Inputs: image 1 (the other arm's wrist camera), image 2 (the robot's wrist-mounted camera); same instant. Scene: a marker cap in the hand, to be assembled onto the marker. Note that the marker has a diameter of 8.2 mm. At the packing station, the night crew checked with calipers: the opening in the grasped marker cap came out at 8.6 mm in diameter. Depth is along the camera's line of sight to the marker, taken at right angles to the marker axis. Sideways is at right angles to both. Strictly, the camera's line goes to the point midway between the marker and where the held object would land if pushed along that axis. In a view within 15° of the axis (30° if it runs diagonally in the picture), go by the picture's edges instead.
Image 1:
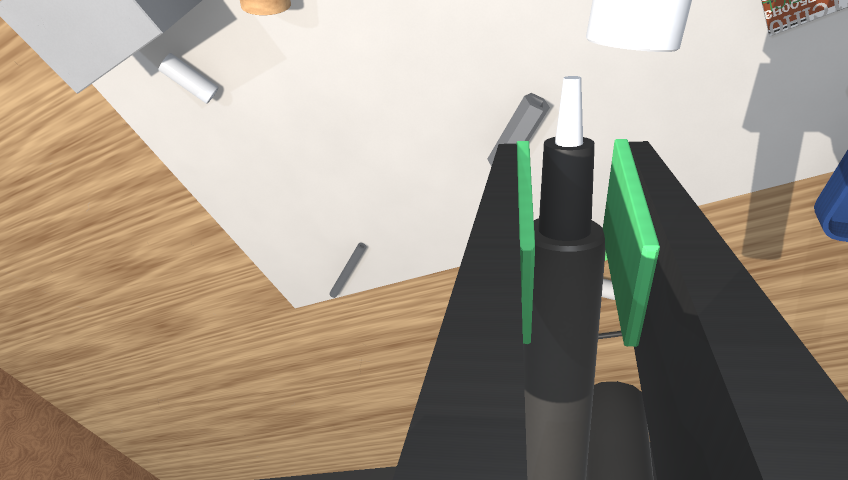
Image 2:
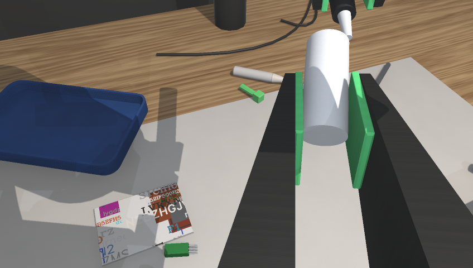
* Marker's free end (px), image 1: (572, 77)
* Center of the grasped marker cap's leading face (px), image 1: (631, 44)
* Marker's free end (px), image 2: (347, 37)
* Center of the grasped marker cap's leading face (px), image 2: (327, 43)
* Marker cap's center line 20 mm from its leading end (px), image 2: (324, 102)
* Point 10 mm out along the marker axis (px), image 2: (352, 64)
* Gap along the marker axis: 4.7 mm
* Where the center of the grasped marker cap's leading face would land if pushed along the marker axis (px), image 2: (326, 30)
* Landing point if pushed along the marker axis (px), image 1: (628, 80)

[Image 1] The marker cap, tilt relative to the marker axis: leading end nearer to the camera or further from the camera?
Nearer

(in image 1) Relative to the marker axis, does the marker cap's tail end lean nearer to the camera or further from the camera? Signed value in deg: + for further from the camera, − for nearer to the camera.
2

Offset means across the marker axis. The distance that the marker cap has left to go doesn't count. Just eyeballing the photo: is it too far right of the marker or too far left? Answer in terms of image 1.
It's too far right.

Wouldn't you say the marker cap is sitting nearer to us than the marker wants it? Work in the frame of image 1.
Yes

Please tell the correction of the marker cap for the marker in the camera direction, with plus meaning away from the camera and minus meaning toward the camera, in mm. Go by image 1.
+2.3 mm
